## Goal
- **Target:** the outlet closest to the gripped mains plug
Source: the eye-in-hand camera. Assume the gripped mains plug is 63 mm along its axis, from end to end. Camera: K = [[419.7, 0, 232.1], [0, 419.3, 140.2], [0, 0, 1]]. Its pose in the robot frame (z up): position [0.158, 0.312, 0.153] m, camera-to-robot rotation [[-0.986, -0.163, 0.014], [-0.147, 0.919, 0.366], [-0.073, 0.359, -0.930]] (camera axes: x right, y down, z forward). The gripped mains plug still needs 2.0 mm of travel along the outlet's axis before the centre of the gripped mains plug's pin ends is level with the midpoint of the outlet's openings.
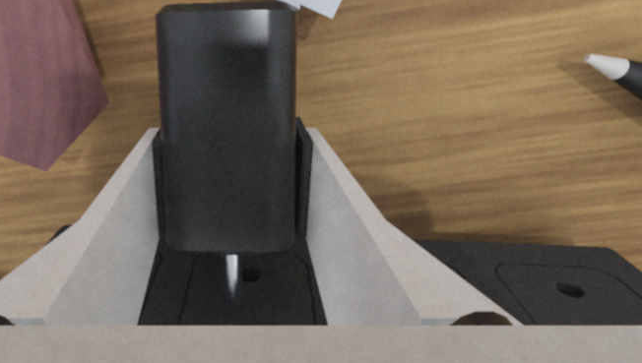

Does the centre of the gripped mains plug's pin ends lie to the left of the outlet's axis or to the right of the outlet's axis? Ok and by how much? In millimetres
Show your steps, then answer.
Tip at (235, 281), outlet at (248, 299)
Gap along the axis ≈ 2.0 mm
Pushed straight in, it lands at (235, 288)
Its miss has a component of 13.0 px to the left
Scale that way ≈ 4.17 px/mm
Offset = 13.0 / 4.17 = 3.1 mm
Answer: 3.1 mm left
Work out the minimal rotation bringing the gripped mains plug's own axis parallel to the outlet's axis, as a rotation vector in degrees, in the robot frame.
[-10, -1, -2]
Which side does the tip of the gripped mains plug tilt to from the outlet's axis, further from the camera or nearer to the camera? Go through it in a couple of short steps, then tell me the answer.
If it were straight, the gripped mains plug would be seen about 50° from end-on
It's seen about 60° from end-on
Its back end leans 60 - 50 = 10° further from the camera, so its tip points nearer to the camera
Answer: nearer
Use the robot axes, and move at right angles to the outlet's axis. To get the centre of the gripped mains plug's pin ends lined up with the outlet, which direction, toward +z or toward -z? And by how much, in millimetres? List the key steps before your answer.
Move to the right ≈ 3.1 mm, along [-0.99, -0.15, -0.05]
Move further from the camera ≈ -3.9 mm, along [0.04, 0.01, -1.00]
z: 3.1 × -0.05 + -3.9 × -1.0 = 3.7 mm
Answer: 3.7 mm +z
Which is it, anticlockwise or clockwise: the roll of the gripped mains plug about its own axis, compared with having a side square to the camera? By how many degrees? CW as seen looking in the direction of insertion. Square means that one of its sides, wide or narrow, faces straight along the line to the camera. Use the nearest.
4 degrees clockwise
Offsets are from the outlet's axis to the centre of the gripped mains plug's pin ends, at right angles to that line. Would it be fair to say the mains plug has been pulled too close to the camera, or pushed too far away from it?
pushed
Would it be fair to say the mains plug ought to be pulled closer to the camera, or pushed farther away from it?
pulled
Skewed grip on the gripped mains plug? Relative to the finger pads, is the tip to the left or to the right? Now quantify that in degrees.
1 degree right
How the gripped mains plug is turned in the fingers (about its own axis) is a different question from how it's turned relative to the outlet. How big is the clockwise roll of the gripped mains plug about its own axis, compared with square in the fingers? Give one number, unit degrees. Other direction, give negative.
4
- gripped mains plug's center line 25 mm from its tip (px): (233, 182)
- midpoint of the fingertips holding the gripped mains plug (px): (232, 158)
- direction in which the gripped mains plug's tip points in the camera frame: [0.02, 0.98, 0.20]
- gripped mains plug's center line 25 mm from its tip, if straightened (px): (235, 189)
